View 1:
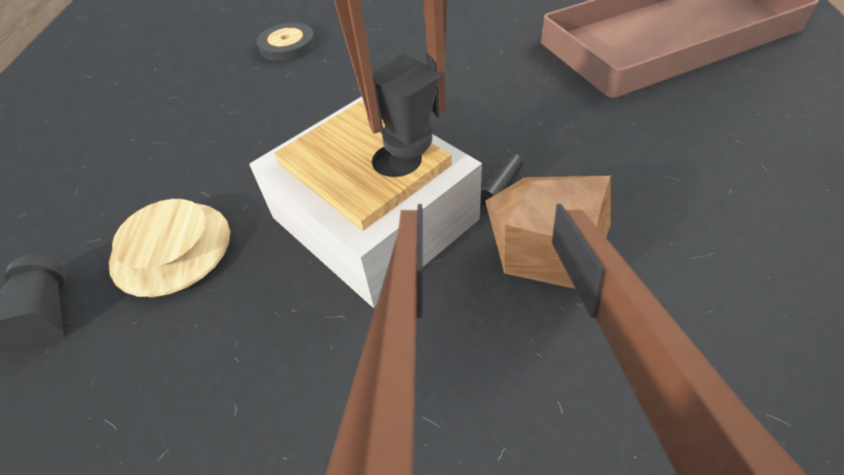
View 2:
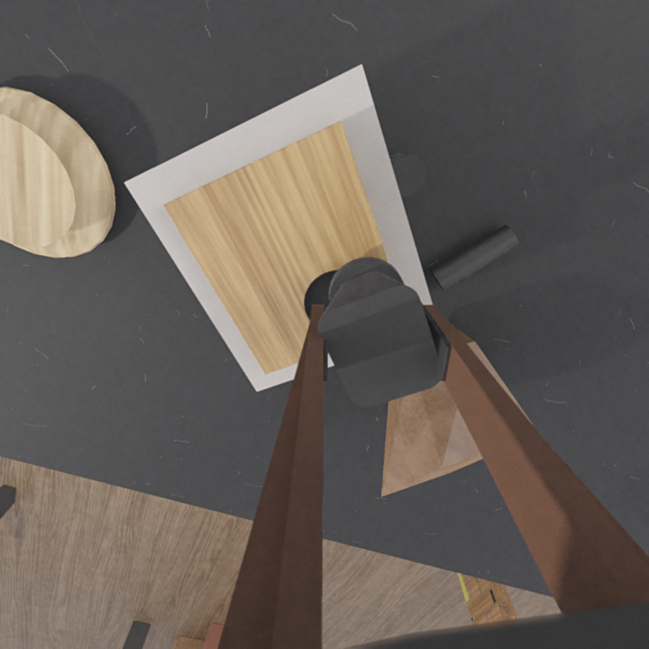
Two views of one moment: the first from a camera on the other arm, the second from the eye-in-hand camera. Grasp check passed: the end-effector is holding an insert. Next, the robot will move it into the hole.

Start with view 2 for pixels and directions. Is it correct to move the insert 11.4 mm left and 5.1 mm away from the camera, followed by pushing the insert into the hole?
Yes. It's already straight, so go ahead.
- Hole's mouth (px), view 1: [396, 159]
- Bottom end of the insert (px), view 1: [408, 145]
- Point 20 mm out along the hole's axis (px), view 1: [393, 132]
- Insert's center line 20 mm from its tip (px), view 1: [405, 117]
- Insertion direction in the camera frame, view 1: [0.06, 0.63, 0.77]
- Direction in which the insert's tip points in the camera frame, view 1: [0.06, 0.63, 0.77]
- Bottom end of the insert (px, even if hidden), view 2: [364, 288]
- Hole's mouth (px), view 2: [339, 303]
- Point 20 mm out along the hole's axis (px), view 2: [341, 326]
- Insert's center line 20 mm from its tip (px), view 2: [370, 310]
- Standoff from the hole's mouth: 1.3 mm
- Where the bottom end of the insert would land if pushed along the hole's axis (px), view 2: [364, 287]
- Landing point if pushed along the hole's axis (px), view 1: [408, 147]

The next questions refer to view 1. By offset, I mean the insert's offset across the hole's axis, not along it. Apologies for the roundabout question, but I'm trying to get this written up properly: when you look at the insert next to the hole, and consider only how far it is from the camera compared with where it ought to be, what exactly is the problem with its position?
It's too far from the camera

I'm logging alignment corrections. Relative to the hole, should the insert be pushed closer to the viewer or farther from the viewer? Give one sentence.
It should be pushed closer to the viewer.
